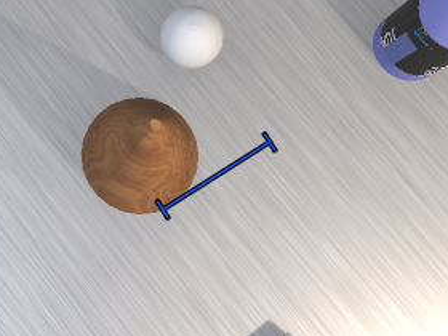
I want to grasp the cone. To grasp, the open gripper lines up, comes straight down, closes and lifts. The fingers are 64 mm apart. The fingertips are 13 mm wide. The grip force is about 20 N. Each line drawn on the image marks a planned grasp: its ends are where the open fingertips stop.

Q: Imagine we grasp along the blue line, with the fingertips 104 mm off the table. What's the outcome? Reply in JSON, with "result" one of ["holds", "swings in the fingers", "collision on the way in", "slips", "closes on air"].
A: {"result": "closes on air"}
